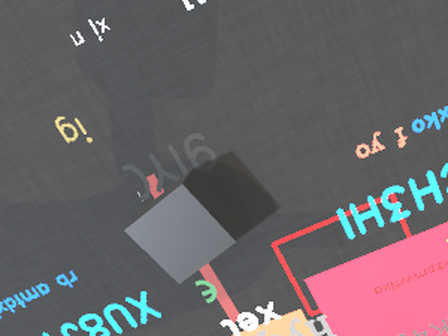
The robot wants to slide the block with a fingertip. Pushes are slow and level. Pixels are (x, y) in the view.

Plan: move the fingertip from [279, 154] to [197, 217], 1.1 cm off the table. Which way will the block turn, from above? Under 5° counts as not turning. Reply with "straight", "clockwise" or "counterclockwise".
straight
